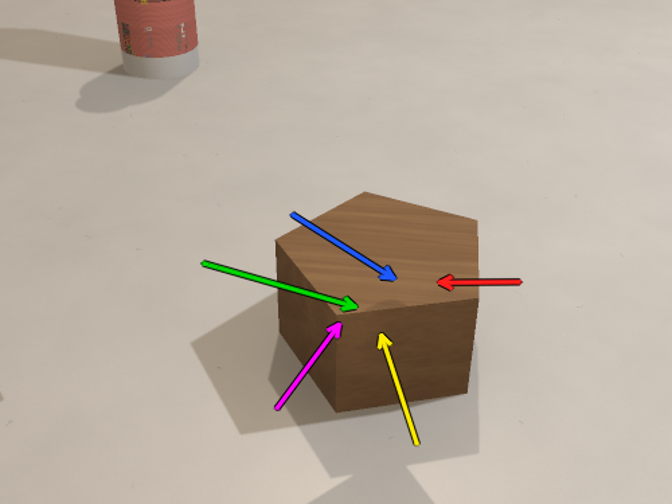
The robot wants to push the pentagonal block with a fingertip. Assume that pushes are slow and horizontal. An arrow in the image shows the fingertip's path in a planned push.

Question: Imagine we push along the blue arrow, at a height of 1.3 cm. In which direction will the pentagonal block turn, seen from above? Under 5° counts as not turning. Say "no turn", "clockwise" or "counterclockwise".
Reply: clockwise
